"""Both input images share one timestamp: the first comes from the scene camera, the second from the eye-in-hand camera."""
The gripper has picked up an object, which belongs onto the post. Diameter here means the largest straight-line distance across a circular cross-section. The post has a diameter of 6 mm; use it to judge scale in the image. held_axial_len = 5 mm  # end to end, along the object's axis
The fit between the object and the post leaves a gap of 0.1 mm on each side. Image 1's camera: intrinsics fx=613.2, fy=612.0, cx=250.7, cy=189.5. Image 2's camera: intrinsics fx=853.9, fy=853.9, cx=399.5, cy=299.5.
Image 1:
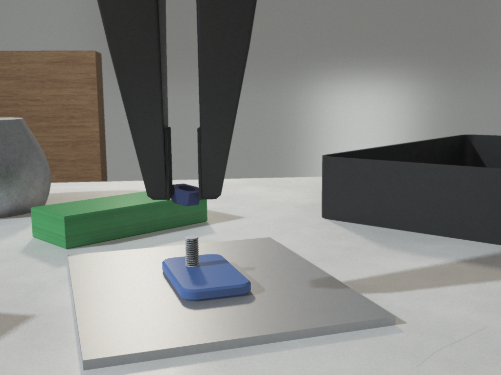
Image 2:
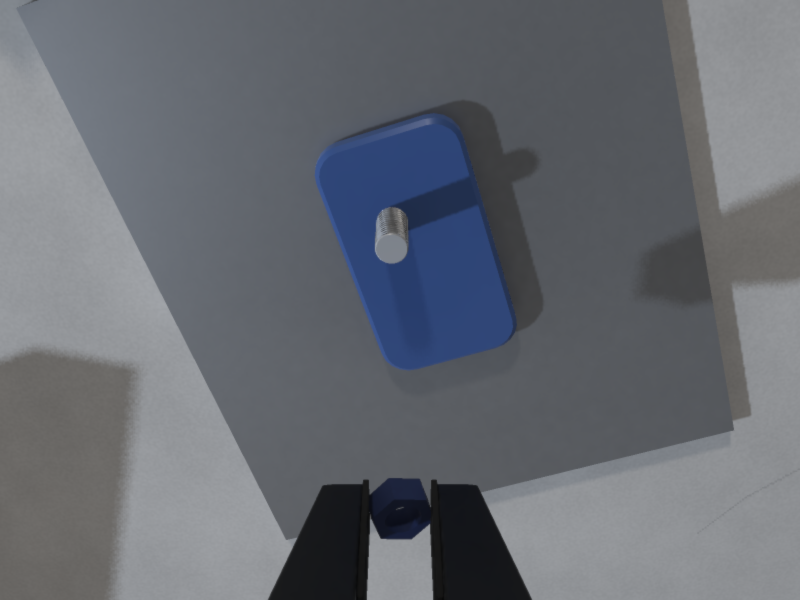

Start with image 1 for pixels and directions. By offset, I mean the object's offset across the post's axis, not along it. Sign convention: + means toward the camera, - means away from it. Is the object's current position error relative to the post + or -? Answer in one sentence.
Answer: The error is +.

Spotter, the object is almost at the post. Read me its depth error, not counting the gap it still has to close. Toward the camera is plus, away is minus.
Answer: +36.7 mm

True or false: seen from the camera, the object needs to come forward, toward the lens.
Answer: False

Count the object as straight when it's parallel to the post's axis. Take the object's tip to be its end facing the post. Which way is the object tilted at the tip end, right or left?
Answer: Left

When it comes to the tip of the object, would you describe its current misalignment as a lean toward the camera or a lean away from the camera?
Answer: Away

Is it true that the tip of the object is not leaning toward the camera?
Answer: Yes

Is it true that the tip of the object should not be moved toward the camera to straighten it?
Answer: No

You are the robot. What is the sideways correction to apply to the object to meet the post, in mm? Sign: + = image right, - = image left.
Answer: +2.5 mm

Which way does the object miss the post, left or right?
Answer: left
